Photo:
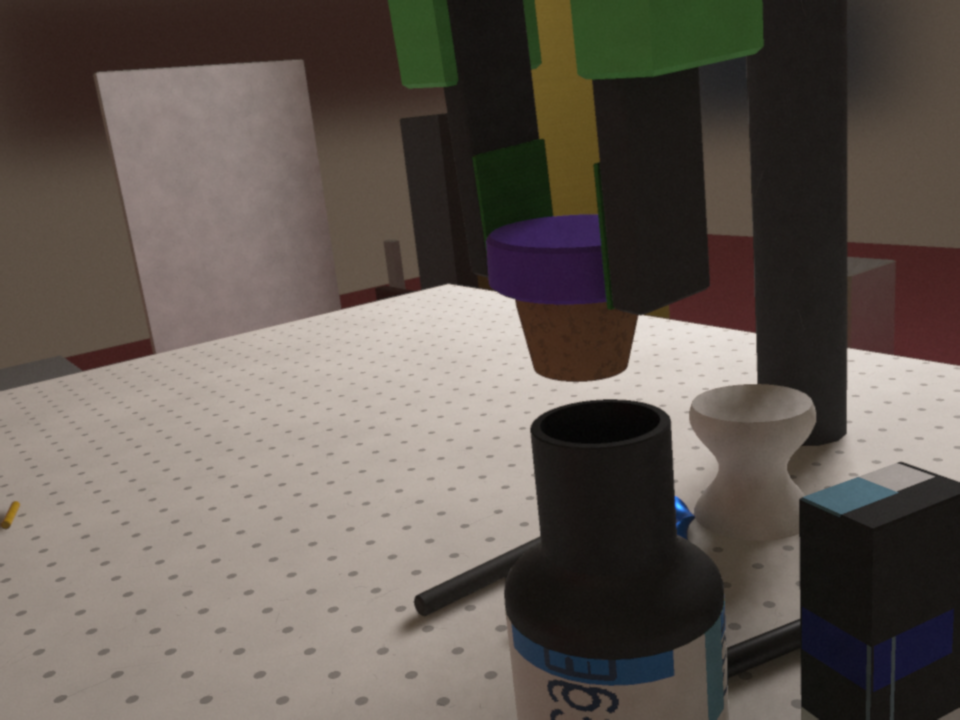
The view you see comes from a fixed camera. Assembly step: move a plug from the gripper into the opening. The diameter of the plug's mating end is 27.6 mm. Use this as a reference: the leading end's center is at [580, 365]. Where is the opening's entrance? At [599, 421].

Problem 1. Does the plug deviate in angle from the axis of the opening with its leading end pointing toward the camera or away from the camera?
away

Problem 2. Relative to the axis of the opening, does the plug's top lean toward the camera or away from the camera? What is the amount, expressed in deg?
toward, 3 degrees

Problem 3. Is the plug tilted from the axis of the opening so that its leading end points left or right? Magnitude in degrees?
left, 2 degrees

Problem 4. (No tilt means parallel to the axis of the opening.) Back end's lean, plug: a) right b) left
a

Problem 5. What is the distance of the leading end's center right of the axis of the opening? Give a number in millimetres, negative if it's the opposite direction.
-3.4

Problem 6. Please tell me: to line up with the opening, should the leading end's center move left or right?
right

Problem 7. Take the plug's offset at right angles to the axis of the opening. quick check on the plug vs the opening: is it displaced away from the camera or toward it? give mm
toward the camera, 3.4 mm

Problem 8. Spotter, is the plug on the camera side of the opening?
Yes

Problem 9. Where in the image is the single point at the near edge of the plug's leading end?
[581, 382]

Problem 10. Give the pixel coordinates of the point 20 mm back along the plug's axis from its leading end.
[577, 279]

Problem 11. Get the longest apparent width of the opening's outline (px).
120 px

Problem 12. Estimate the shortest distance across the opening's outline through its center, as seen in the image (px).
42 px

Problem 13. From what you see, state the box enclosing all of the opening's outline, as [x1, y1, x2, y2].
[539, 401, 660, 444]

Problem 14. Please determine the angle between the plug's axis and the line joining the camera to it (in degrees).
71 degrees

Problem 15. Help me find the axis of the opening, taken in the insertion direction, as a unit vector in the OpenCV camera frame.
[0.11, 0.96, 0.27]

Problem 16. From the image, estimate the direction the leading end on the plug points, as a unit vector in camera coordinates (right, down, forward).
[0.07, 0.94, 0.32]

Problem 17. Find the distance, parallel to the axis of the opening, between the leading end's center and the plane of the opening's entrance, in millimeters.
14.9 mm

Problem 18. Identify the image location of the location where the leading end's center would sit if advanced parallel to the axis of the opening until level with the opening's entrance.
[585, 427]

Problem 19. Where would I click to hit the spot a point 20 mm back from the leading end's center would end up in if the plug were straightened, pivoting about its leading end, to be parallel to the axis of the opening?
[573, 278]

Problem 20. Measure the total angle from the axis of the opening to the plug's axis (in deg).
4 degrees
